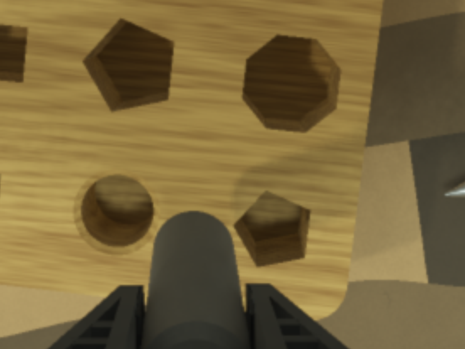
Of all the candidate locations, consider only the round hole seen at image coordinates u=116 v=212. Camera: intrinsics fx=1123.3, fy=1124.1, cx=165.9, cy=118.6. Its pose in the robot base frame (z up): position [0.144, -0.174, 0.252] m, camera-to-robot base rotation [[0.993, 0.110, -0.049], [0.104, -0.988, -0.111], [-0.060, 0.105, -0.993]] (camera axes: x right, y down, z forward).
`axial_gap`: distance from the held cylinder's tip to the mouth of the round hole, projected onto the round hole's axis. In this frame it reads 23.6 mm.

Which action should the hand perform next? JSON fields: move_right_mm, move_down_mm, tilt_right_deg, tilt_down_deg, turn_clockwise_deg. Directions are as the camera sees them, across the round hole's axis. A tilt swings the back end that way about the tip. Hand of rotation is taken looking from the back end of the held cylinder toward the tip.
{"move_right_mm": -18.6, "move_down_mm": -2.8, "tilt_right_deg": -2, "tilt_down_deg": -2, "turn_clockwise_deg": 0}
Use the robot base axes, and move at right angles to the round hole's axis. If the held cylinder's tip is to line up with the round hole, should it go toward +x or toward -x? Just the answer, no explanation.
-x
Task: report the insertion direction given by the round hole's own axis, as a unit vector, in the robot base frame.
[0.00, 0.00, -1.00]
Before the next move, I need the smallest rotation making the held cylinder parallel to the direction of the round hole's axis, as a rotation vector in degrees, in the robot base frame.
[-2, -3, 0]
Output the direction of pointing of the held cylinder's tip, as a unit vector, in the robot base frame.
[-0.04, 0.03, -1.00]
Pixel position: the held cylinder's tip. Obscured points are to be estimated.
[193, 248]
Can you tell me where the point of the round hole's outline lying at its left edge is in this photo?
[80, 211]
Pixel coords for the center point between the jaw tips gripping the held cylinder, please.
[195, 316]
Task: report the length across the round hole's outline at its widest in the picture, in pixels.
74 px
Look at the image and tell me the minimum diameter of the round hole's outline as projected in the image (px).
72 px
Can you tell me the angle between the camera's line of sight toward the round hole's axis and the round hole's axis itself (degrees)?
12.3°
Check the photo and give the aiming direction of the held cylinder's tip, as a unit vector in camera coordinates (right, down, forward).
[0.02, -0.14, 0.99]
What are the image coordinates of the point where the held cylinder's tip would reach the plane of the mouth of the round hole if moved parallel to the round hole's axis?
[197, 225]
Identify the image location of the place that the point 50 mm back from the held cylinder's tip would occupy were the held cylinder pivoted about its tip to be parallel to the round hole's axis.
[182, 314]
